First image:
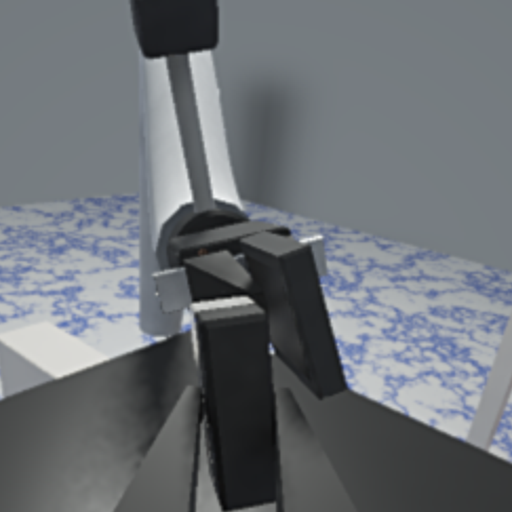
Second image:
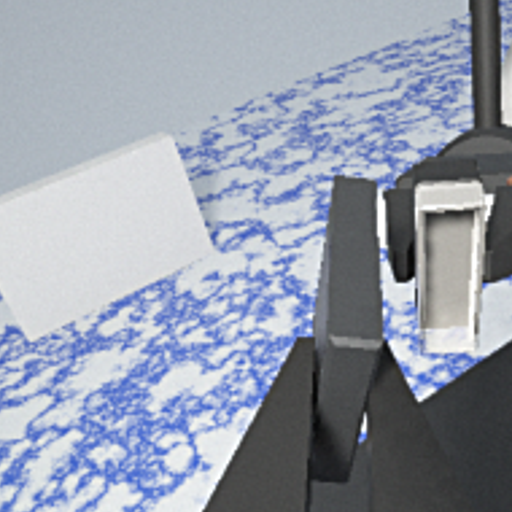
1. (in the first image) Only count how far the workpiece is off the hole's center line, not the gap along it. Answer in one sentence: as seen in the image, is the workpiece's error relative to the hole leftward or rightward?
Its error is rightward.

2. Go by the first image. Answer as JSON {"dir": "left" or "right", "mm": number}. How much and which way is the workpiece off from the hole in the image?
{"dir": "right", "mm": 29}

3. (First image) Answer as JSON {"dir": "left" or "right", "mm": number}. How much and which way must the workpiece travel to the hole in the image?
{"dir": "left", "mm": 29}

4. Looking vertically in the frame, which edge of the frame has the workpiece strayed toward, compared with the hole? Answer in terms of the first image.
The top edge

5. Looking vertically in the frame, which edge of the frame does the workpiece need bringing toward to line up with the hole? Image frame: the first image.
The bottom edge
